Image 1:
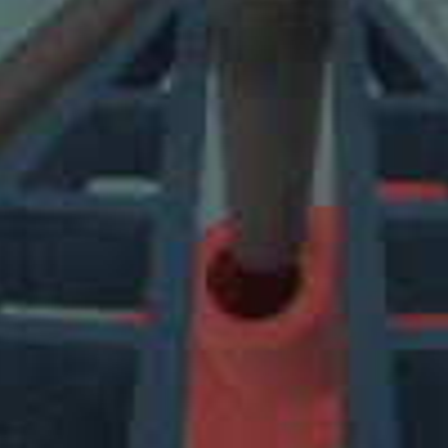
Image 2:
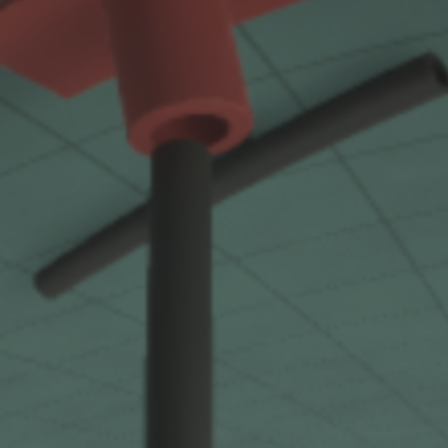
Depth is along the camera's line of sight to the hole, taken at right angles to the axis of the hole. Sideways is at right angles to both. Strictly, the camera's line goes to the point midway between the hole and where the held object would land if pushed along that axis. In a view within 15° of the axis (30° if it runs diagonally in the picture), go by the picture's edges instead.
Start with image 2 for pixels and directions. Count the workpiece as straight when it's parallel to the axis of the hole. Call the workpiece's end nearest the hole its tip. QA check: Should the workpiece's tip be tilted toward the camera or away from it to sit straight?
The tip should be tilted 12° toward the camera.
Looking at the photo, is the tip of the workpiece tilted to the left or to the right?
To the right.
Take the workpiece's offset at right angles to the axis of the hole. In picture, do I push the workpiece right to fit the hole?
Yes
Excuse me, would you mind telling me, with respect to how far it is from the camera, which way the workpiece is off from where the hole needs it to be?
Too far from the camera
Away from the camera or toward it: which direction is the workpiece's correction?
Toward the camera.
